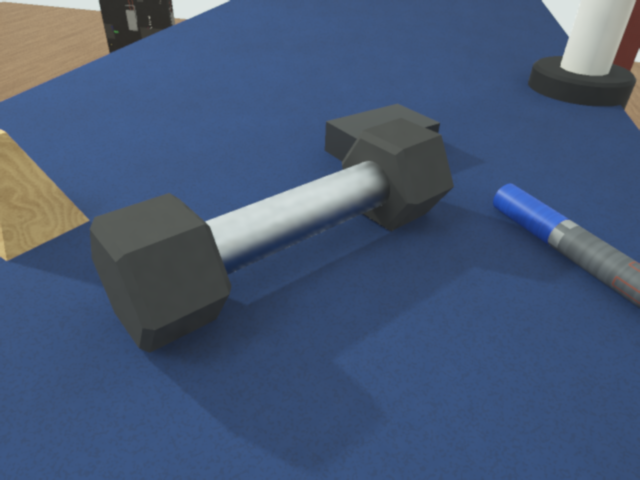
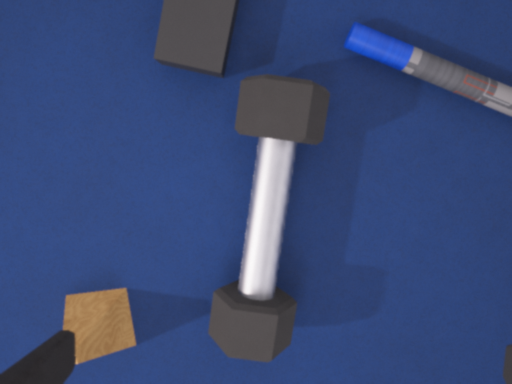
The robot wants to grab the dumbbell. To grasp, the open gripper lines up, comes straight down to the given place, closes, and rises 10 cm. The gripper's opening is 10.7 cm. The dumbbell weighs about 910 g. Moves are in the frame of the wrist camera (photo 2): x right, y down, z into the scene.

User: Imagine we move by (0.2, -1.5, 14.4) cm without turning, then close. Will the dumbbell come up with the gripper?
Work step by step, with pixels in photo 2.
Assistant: Open fingertips: (184, 231) and (361, 236)
Their height above the table: 3.9 cm
Way in: clear.
Between the pads: nothing. They close 0.3 cm short of it.
Answer: No

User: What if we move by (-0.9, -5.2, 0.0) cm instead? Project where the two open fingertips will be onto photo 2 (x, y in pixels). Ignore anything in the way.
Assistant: (40, 140) and (469, 153)

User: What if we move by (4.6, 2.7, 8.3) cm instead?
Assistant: (259, 337) and (494, 344)

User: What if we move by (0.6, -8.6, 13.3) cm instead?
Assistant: (188, 111) and (374, 116)
